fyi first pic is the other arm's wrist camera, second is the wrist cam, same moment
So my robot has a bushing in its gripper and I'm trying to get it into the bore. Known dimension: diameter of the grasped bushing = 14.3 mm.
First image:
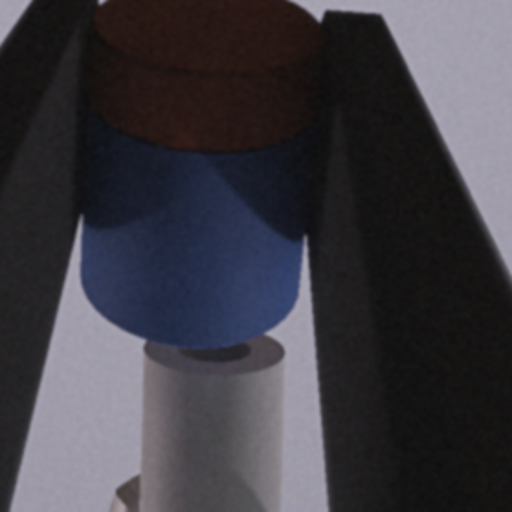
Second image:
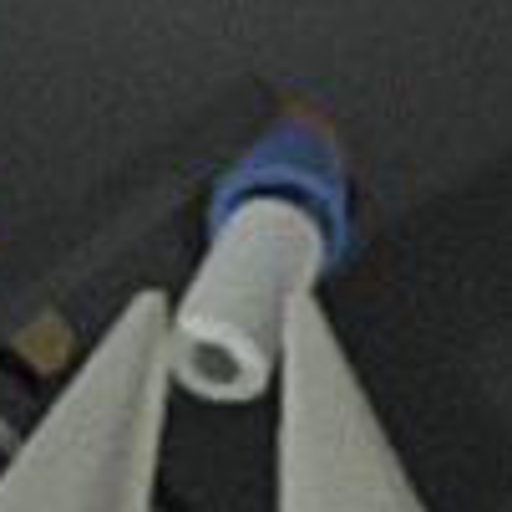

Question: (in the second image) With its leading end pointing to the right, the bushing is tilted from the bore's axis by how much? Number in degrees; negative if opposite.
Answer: 16
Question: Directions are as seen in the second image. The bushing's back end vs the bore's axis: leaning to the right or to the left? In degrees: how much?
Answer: left, 16°
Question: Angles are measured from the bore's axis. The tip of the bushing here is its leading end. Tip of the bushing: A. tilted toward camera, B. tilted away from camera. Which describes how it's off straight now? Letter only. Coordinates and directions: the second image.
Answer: A
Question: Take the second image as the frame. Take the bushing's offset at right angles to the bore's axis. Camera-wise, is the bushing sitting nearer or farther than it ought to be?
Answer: nearer
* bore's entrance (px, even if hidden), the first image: (189, 277)
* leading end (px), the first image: (214, 348)
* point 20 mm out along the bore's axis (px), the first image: (178, 443)
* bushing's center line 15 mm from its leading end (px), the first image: (210, 497)
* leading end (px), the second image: (275, 240)
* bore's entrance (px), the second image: (277, 230)
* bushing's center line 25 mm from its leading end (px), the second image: (215, 357)
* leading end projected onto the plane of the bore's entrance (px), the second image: (276, 208)
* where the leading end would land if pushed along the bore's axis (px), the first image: (220, 266)
